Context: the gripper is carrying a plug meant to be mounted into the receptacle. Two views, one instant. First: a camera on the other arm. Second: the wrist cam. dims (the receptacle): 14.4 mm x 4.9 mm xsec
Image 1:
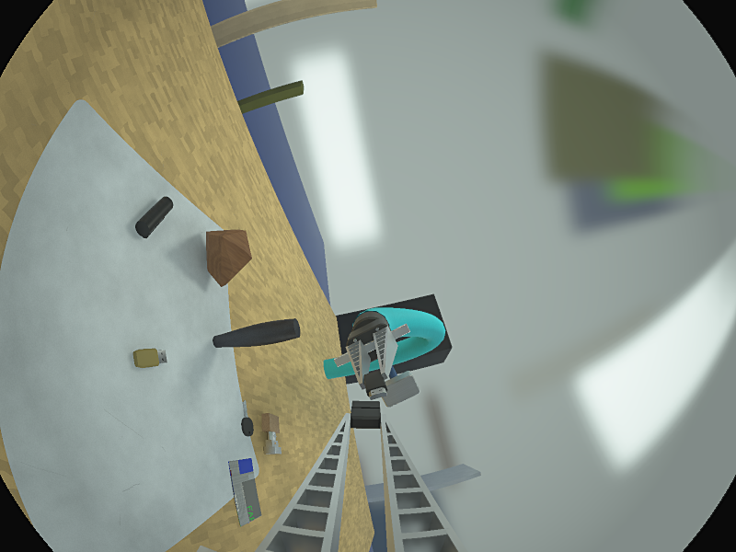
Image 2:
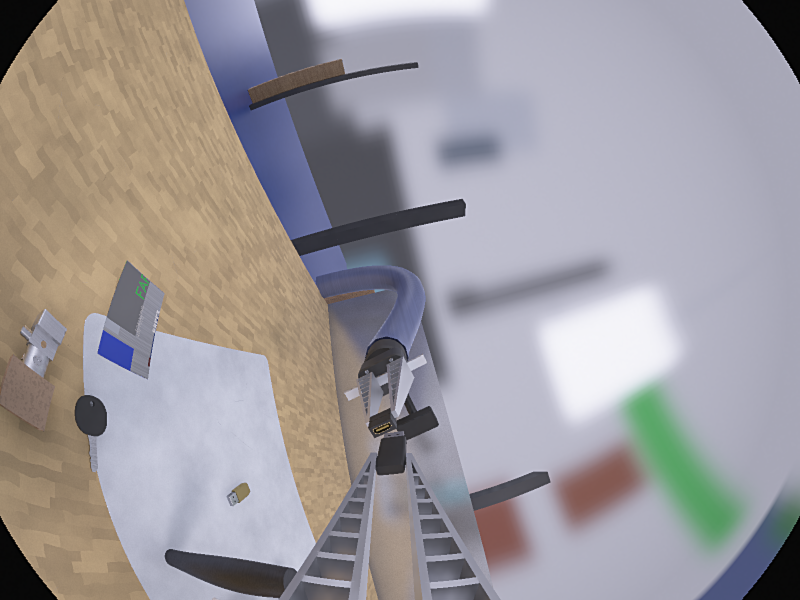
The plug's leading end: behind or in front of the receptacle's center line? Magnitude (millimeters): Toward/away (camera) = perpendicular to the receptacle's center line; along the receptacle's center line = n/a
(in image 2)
3.2 mm in front
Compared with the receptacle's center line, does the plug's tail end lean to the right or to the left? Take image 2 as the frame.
Left
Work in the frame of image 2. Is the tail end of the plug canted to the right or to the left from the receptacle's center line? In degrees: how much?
4° left
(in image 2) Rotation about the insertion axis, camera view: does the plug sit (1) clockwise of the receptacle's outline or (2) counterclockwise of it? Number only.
1
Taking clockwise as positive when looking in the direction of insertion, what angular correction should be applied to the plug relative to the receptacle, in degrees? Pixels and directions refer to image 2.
-17°
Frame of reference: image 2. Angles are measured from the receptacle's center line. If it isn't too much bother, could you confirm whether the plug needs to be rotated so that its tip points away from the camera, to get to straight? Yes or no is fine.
Yes
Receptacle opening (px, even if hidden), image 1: [365, 406]
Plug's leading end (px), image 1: [378, 395]
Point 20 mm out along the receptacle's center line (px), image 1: [366, 395]
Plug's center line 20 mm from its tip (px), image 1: [375, 385]
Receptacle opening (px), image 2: [382, 428]
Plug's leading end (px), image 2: [394, 434]
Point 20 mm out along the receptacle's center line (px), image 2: [381, 440]
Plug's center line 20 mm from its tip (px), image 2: [392, 449]
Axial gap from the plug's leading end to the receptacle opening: 15.9 mm
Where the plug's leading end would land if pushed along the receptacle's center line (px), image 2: [394, 425]
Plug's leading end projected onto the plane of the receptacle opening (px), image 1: [378, 405]
